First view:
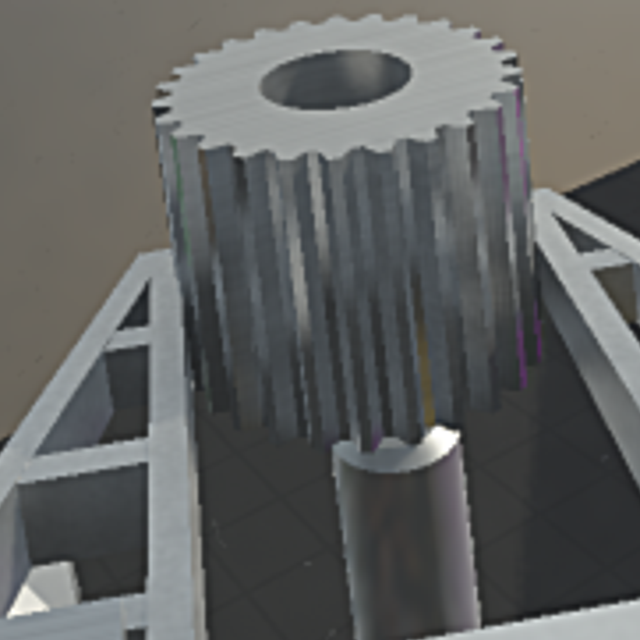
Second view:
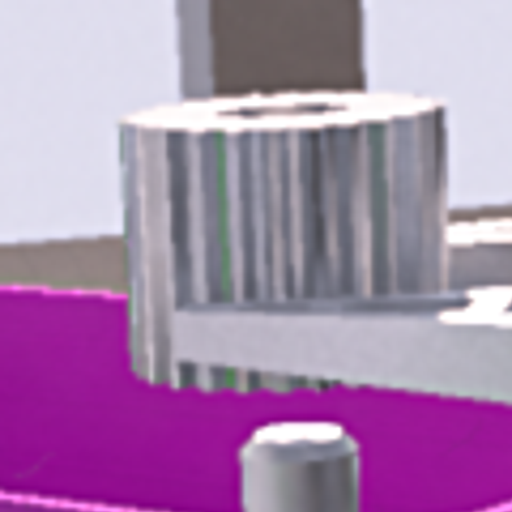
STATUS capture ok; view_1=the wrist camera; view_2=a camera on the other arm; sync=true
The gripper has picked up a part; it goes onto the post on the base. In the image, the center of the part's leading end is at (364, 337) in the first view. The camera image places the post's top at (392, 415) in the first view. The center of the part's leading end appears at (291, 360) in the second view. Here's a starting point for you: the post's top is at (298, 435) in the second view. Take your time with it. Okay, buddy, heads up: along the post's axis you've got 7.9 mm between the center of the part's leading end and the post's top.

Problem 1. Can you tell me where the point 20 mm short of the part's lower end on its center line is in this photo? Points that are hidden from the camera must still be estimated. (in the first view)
(340, 122)
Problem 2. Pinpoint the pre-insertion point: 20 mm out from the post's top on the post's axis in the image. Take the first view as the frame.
(367, 205)
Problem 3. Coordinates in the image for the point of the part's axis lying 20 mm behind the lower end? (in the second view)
(283, 153)
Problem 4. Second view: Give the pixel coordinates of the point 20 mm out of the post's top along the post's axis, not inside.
(289, 233)
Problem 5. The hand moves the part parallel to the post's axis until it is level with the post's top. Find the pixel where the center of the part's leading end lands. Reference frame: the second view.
(294, 439)
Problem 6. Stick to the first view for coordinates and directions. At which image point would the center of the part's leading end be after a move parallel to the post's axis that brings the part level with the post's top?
(374, 419)
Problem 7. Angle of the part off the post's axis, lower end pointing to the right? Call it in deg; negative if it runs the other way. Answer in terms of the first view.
-0.6
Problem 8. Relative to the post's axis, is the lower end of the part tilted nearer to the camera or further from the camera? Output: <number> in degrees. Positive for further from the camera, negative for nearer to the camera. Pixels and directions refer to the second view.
-0.5
